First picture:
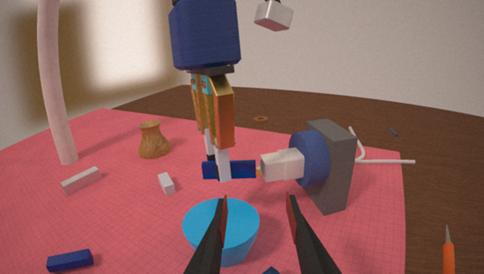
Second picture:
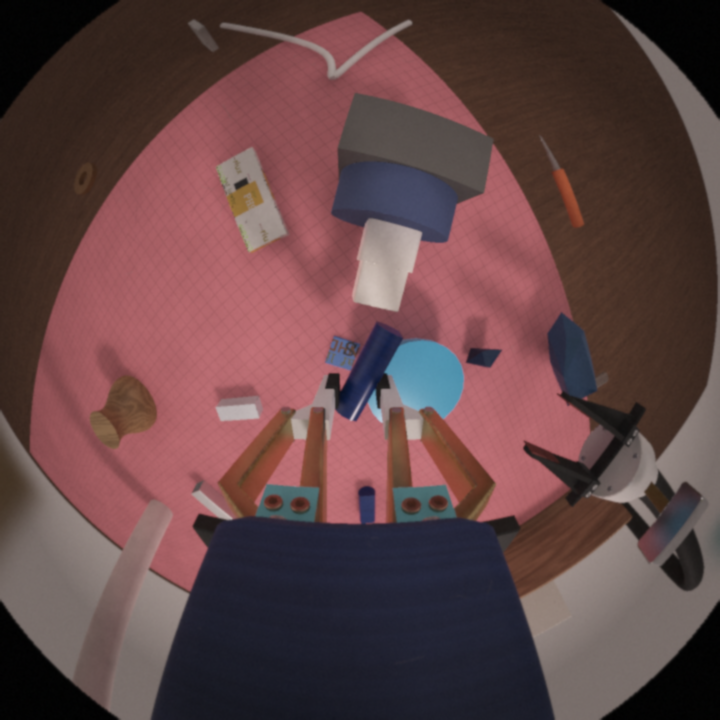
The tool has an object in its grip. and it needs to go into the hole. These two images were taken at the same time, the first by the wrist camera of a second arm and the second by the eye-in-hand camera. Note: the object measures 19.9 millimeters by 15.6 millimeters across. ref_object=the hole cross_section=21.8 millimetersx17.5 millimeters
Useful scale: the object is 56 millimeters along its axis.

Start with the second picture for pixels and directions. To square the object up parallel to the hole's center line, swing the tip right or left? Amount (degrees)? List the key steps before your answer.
Tip at (392, 330)
50 mm back along its center line: (352, 402)
If it were straight, that would be at (370, 407)
The difference has a component of 18.4 px left
At about 1.64 px/mm, that's 18.4 / 1.64 = 11.2 mm
Its back end leans asin(11.2 / 50) = 13° that way, so its tip points right
So: 13 deg left
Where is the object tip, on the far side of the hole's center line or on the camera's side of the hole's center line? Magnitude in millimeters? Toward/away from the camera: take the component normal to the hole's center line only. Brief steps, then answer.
The second picture: tip at (392, 330), hole at (373, 303)
The first picture: tip at (255, 168), hole at (262, 168)
Let g be the gap along the axis, d the offset away from the second picture's camera, and s the offset to the right in the second picture
s ≈ 13.6 mm
In the second picture it looks 11.8 mm out along the axis: 0.99 g - 0.13 d + 0.01 s = 11.8
In the first picture it looks -0.8 mm across the axis (down is positive): 0.94 d + 0.34 s = -0.8
Solving: g = 11.0 mm, d = -5.8 mm
So: 5.8 mm to the camera's side
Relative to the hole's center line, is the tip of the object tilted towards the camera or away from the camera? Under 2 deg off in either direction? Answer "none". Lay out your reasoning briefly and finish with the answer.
Tip at (392, 330)
50 mm back along its center line: (352, 402)
If it were straight, that would be at (370, 407)
The difference has a component of 2.0 px towards the camera
At about 0.79 px/mm, that's 2.0 / 0.79 = 2.5 mm
Its back end leans asin(2.5 / 50) = 3° that way, so its tip points away from the camera
So: away
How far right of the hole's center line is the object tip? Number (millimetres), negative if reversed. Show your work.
Tip at (392, 330), hole at (373, 303)
Gap along the axis ≈ 11.0 mm
Pushed straight in, it lands at (397, 310)
Its miss has a component of 24.6 px right
Scale that way ≈ 1.81 px/mm
Offset = 24.6 / 1.81 = 13.6 mm
So: +13.6
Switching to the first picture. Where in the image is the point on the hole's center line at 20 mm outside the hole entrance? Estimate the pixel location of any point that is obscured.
(245, 171)
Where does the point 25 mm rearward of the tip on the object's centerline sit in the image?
(232, 169)
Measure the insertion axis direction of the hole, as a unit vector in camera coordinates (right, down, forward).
[0.98, -0.13, 0.17]
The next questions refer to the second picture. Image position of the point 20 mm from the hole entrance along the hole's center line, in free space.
(365, 336)
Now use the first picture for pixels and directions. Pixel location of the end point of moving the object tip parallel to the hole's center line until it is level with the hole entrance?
(265, 167)
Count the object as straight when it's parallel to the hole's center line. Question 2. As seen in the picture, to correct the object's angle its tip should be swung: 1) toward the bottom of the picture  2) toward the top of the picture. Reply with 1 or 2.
2
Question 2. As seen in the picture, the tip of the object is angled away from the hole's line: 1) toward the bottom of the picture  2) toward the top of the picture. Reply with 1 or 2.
1
